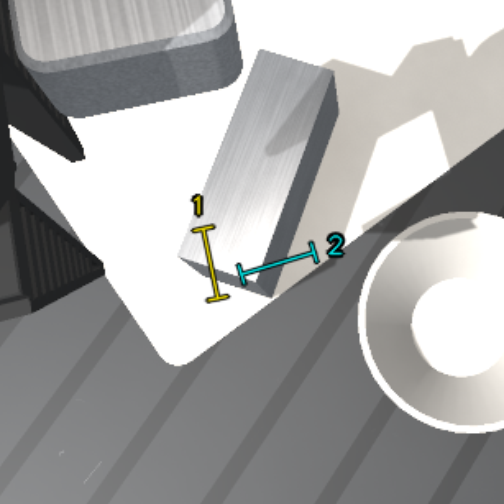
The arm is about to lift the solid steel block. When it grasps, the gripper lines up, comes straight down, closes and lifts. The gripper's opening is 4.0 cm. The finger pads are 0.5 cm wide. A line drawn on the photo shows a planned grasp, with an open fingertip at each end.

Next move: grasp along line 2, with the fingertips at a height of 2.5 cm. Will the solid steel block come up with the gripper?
No.
